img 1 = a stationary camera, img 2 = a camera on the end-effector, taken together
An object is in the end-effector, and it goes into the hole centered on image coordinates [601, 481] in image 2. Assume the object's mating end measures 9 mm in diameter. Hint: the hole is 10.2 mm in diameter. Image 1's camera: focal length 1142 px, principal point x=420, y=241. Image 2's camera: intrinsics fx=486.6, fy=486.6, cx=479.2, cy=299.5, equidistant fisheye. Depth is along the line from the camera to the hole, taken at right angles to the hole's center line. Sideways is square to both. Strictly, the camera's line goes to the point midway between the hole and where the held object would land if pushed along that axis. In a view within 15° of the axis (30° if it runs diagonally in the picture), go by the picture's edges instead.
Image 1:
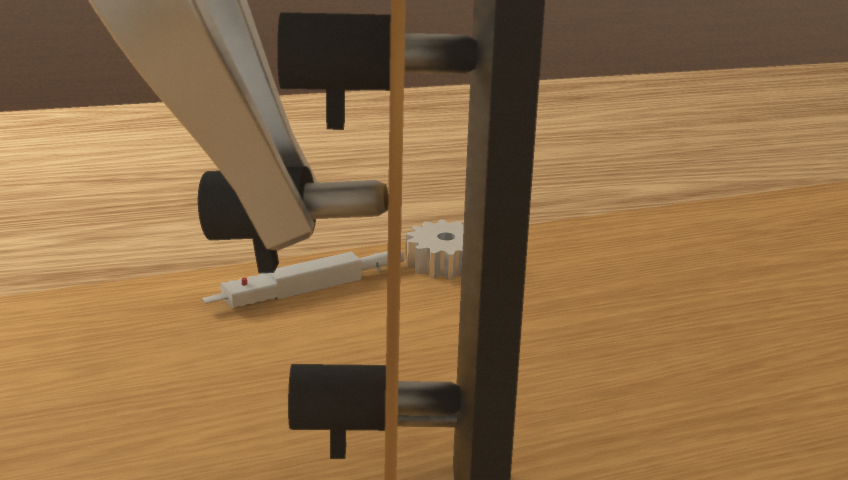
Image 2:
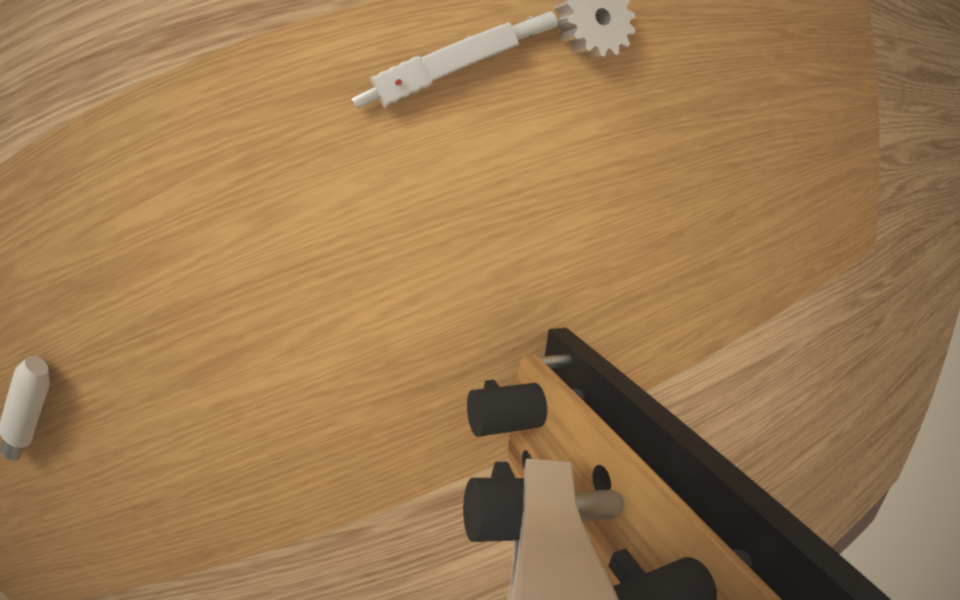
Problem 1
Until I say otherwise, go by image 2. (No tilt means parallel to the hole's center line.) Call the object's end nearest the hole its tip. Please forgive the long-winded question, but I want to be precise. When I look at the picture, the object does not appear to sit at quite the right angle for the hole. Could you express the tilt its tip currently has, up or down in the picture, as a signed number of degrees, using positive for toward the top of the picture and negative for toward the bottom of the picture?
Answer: -10.4°
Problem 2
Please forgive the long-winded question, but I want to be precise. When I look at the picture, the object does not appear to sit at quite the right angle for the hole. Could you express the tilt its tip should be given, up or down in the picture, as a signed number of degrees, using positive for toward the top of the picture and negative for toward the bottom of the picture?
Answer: +10.4°
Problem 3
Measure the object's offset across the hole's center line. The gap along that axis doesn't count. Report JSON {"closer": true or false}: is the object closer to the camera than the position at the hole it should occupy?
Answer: {"closer": true}
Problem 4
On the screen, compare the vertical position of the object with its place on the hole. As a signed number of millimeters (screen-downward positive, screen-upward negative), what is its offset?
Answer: +8.2 mm
